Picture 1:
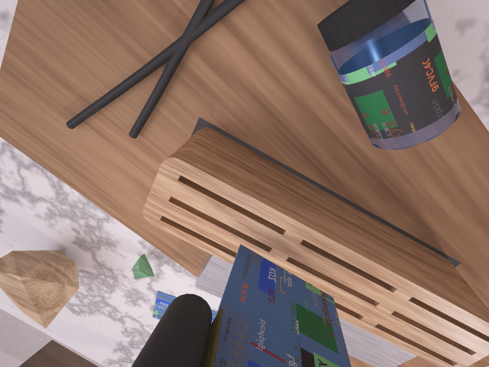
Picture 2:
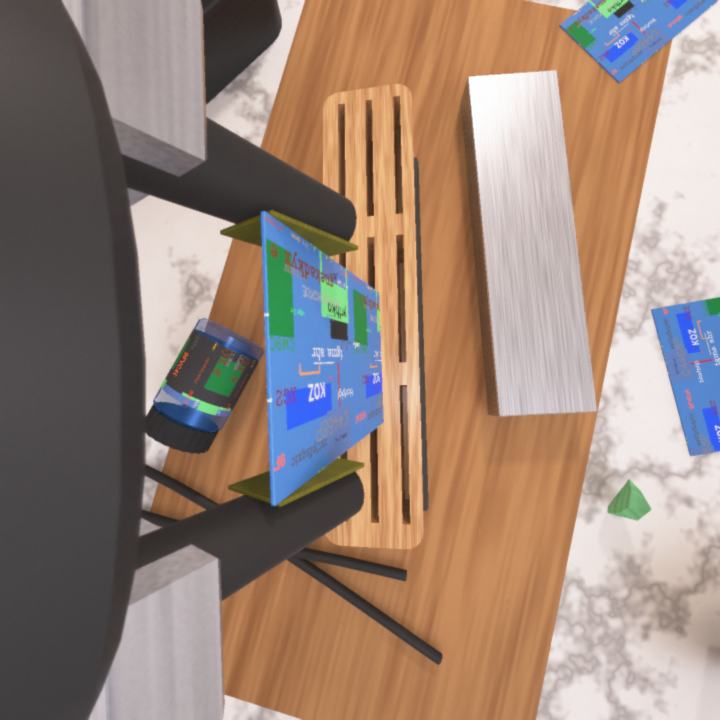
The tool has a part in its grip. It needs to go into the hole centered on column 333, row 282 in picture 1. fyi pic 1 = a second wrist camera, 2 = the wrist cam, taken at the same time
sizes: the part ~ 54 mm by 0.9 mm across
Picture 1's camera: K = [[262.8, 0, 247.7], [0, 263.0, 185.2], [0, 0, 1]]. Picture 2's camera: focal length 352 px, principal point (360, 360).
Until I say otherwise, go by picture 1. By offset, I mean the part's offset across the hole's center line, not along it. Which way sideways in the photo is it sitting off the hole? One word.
left
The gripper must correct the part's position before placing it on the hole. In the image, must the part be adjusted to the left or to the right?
To the right
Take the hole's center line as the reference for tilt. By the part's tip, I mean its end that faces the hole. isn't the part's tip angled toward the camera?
no
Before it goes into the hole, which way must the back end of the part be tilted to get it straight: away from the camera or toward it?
The back end must be tilted 10° away from the camera.
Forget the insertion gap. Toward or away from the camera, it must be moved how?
Away from the camera
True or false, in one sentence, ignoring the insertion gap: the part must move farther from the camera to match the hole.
True, it must move farther from the camera.
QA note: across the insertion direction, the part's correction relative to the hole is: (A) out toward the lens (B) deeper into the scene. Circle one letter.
B
